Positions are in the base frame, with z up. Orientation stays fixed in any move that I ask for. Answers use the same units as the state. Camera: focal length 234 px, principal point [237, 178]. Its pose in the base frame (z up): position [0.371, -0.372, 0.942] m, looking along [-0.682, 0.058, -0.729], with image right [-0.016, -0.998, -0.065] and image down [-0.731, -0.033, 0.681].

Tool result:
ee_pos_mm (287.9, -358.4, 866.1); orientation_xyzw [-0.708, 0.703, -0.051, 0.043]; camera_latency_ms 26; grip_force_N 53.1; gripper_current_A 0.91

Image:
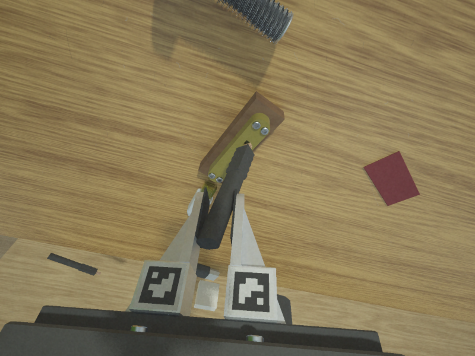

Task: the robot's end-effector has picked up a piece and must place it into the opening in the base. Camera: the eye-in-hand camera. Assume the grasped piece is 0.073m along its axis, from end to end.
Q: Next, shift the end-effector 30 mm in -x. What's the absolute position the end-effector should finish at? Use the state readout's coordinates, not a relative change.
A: (257.9, -358.4, 866.1)
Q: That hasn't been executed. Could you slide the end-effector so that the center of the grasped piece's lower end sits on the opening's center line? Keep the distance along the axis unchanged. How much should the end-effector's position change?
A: (-6.1, 1.6, 0.0)
